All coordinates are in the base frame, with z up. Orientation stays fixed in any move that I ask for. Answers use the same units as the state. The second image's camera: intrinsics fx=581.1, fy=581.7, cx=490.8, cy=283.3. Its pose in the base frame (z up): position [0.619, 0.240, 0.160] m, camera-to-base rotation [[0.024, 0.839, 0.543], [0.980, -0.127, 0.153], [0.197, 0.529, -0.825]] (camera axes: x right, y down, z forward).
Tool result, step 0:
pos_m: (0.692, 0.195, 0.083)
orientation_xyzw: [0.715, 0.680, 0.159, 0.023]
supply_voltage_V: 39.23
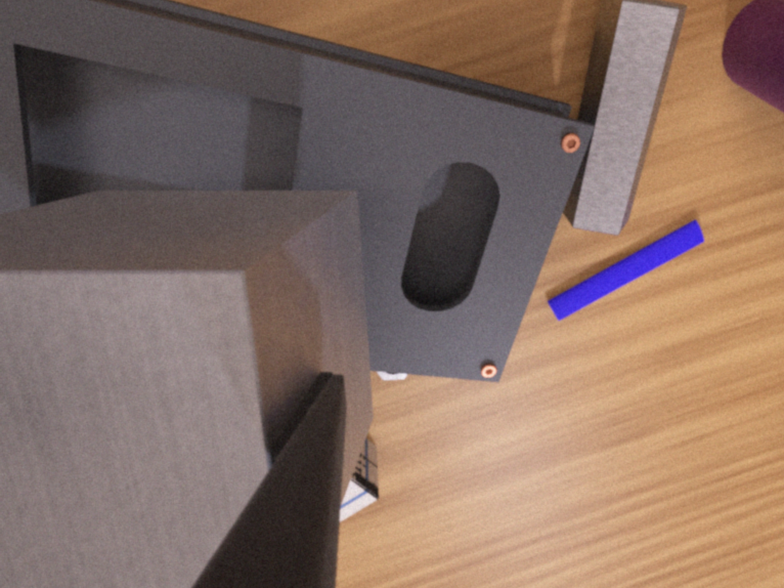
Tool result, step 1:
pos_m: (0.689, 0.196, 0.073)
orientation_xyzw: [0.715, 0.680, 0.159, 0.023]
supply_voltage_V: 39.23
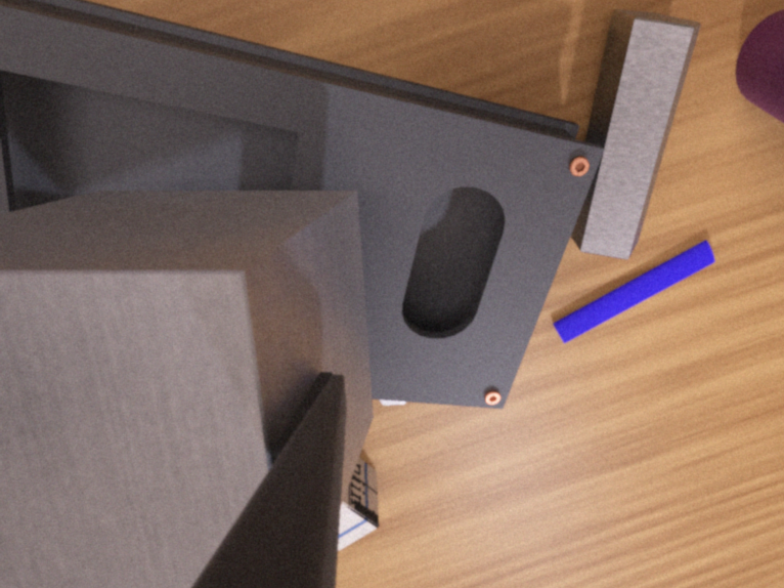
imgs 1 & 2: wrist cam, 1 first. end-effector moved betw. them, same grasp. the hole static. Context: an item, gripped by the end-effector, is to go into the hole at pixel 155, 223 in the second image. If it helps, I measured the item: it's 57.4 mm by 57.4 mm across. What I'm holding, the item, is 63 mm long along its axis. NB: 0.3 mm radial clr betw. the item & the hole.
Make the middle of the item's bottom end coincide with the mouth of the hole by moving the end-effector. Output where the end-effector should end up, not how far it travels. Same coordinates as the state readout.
(0.670, 0.178, 0.059)

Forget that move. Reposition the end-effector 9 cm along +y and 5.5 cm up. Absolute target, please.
(0.689, 0.286, 0.128)
